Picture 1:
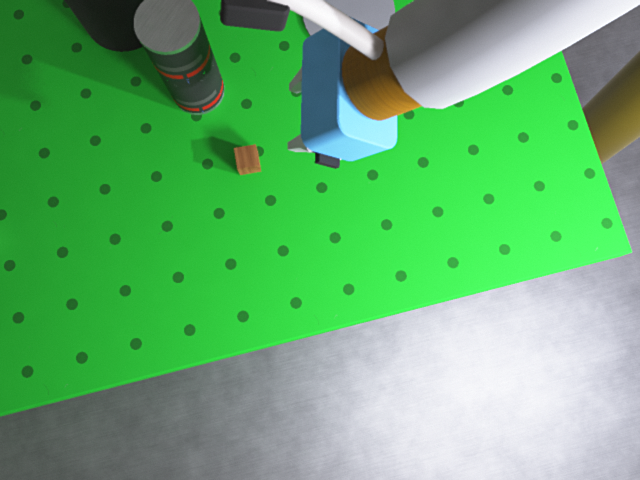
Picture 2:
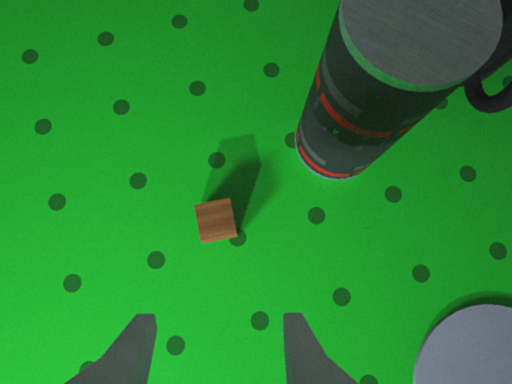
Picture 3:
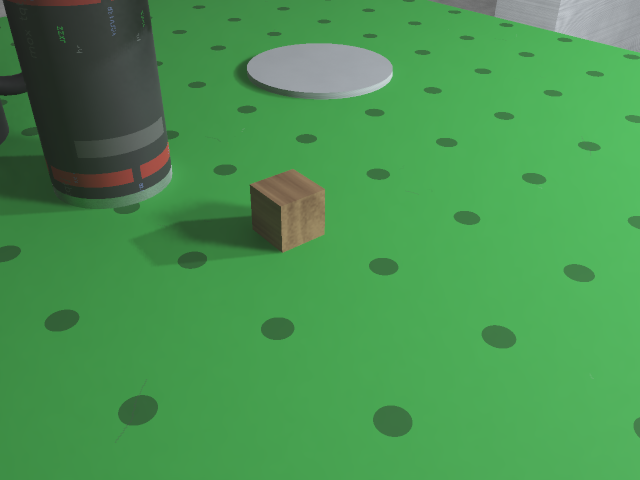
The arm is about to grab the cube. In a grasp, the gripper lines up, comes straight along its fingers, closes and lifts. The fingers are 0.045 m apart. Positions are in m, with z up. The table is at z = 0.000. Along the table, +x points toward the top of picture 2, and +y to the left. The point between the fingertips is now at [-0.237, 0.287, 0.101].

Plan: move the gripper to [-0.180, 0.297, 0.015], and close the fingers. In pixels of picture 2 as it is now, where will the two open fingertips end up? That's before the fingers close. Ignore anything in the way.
[175, 203] and [251, 203]

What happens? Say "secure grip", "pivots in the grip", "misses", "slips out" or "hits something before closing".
secure grip

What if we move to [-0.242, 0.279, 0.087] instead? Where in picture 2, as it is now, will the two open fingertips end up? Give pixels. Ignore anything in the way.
[184, 330] and [300, 329]

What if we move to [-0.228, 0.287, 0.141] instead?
[124, 303] and [295, 301]

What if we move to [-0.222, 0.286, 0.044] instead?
[184, 275] and [274, 275]

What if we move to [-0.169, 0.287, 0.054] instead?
[183, 168] and [273, 168]

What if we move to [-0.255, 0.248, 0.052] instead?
[260, 348] and [356, 347]

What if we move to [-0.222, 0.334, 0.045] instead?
[87, 276] and [178, 275]

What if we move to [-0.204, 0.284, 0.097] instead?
[170, 231] and [288, 230]
